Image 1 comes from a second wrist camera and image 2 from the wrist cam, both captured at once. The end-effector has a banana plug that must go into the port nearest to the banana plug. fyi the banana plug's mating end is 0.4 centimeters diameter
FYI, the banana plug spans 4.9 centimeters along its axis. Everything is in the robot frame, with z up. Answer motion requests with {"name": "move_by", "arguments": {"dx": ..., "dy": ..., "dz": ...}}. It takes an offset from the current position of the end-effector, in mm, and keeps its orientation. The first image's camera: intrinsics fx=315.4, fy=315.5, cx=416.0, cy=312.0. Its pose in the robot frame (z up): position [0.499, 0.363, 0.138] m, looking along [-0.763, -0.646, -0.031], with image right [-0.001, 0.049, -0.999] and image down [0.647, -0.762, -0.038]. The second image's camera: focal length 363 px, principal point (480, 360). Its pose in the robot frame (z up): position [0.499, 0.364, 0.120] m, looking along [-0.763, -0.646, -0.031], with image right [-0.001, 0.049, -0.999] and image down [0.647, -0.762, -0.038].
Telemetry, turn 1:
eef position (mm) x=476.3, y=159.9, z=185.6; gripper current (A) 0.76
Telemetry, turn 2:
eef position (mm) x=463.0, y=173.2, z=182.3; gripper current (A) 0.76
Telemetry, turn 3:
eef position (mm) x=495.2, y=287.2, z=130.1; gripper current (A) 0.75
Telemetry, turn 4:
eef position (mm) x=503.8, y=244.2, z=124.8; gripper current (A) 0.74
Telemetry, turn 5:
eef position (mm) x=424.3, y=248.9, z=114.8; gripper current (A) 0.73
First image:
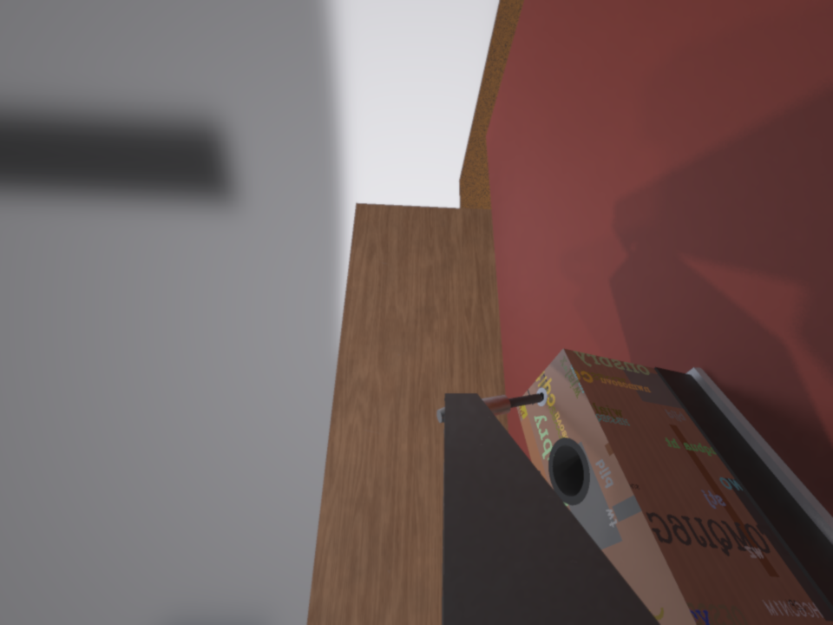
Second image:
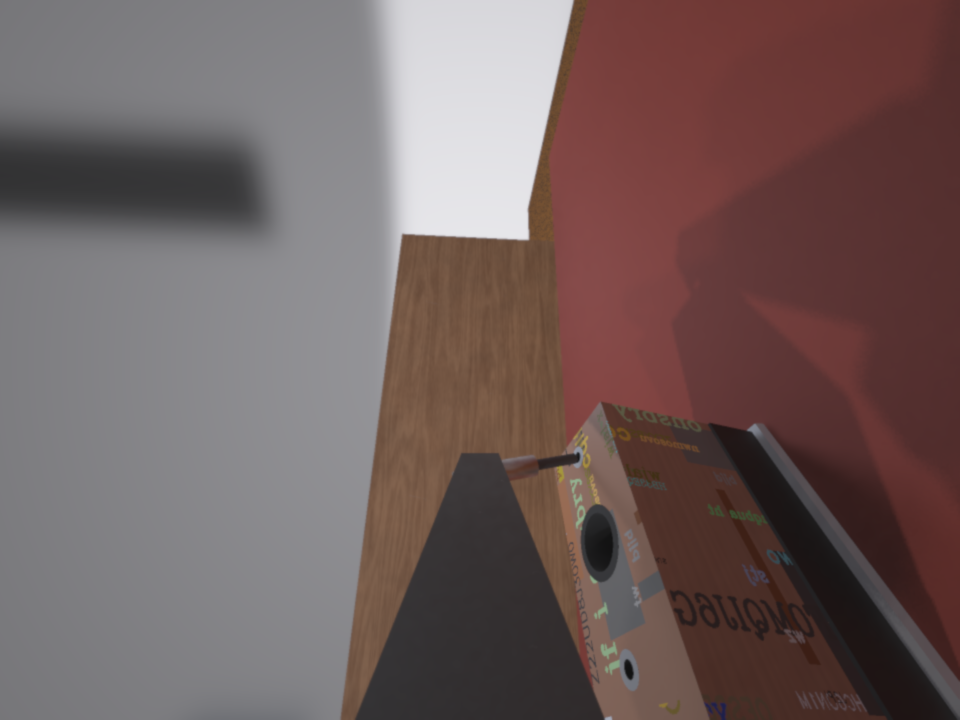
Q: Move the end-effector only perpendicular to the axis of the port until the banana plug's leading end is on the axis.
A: {"name": "move_by", "arguments": {"dx": -1.1, "dy": -0.7, "dz": 0.2}}
